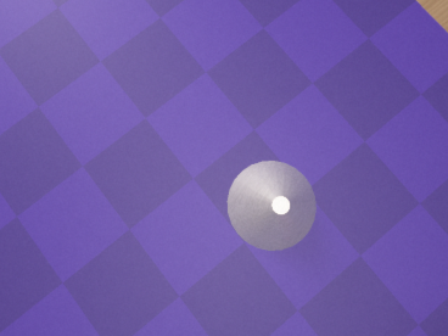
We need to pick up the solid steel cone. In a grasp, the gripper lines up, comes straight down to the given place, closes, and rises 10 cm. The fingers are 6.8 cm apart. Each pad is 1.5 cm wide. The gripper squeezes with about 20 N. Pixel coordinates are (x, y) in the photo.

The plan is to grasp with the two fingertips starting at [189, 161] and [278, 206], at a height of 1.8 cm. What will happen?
A finger hits the solid steel cone on the way in.
